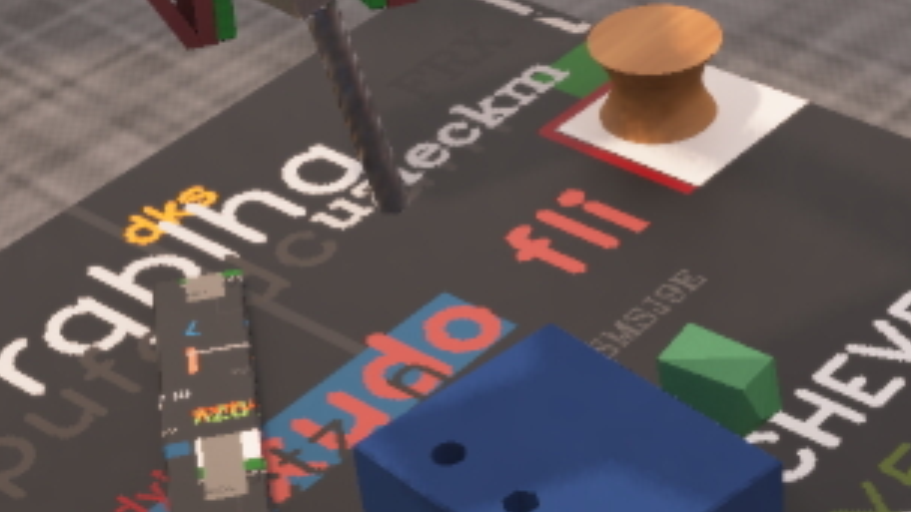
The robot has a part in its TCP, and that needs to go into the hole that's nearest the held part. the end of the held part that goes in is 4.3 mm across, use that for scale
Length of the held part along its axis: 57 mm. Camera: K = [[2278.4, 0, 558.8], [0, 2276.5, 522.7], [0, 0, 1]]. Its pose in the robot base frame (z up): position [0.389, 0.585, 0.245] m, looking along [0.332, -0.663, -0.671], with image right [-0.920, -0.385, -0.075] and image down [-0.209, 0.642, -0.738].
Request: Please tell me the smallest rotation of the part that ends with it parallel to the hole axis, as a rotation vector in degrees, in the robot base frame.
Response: [7, -7, 0]
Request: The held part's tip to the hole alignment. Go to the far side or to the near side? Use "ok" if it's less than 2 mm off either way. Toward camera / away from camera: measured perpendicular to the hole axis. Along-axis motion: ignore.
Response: ok
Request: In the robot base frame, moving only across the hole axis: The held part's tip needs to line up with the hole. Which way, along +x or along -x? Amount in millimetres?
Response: -x, 2 mm
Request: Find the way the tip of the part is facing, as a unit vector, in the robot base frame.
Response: [-0.12, -0.13, -0.98]
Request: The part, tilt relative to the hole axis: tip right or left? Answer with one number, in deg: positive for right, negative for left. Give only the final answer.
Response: 10
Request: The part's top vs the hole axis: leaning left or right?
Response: Left
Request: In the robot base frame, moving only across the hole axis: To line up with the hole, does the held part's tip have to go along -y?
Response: Yes
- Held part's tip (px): (395, 207)
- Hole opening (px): (448, 453)
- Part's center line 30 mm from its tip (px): (323, 17)
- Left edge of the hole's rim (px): (430, 456)
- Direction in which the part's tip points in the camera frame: [0.24, 0.67, 0.70]
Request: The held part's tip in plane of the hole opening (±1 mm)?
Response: No
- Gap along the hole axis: 43 mm
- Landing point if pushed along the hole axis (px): (432, 458)
